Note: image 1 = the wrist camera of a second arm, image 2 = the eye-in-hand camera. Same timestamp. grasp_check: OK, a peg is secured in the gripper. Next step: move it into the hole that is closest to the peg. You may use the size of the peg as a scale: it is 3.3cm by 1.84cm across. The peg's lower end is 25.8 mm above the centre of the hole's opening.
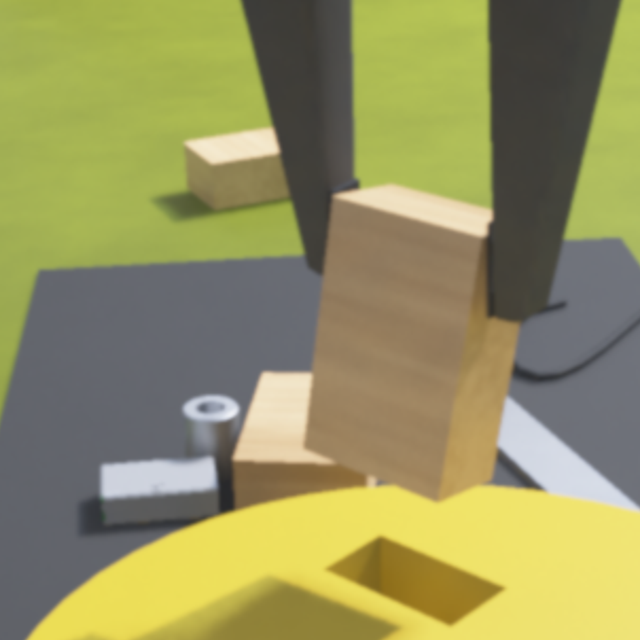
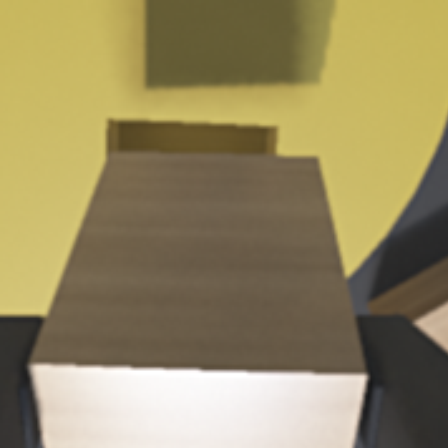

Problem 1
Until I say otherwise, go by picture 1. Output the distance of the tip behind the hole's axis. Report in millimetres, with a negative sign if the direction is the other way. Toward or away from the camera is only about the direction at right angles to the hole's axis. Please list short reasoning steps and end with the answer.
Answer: Picture 1: tip at (395, 464), hole at (413, 578)
Picture 2: tip at (212, 205), hole at (190, 168)
Let g be the gap along the axis, d the offset away from picture 1's camera, and s the offset to the right in picture 1
s ≈ -4.0 mm
In picture 1 it looks 22.6 mm out along the axis: 0.85 g + 0.53 d = 22.6
In picture 2 it looks 4.0 mm across the axis (right is positive): 0.64 d - 0.77 s = 4.0
Solving: g = 25.7 mm, d = 1.4 mm
Answer: +1.4

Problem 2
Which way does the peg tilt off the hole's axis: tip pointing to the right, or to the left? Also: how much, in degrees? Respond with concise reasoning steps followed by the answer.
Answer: Tip at (395, 464)
50 mm back along its center line: (433, 214)
If it were straight, that would be at (398, 221)
The difference has a component of 34.6 px to the right
At about 5.53 px/mm, that's 34.6 / 5.53 = 6.3 mm
Its back end leans asin(6.3 / 50) = 7° that way, so its tip points to the left
Answer: Left, 7 degrees

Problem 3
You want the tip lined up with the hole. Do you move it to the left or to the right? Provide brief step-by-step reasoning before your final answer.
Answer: Tip at (395, 464), hole at (413, 578)
Gap along the axis ≈ 25.8 mm
Pushed straight in, it lands at (394, 574)
Its miss has a component of 19.4 px to the left
Scale that way ≈ 4.88 px/mm
Offset = 19.4 / 4.88 = 4.0 mm
Answer: Right

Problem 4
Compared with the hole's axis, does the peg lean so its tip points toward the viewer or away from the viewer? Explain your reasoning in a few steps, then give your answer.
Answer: If it were straight, the peg would be seen about 62° from end-on
It's seen about 68° from end-on
Its back end leans 68 - 62 = 6° away from the viewer, so its tip points toward the viewer
Answer: Toward
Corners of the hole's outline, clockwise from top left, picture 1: (322, 569), (380, 534), (508, 588), (451, 627)
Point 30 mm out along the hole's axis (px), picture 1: (416, 449)
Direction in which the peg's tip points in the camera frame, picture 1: [-0.08, 0.89, 0.44]
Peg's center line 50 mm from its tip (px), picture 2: (196, 430)
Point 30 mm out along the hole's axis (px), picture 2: (187, 221)
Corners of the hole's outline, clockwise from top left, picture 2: (106, 118), (278, 126), (271, 217), (105, 210)
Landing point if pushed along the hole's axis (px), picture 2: (211, 162)

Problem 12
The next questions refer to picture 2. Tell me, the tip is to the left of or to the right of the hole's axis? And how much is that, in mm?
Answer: Right, 4.0 mm

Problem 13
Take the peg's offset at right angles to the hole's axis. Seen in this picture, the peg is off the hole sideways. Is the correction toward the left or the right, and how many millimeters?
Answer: Toward the left, 4.0 mm

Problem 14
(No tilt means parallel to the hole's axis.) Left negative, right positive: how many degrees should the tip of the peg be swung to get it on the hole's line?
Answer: -2°

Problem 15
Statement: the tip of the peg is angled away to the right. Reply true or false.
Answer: true
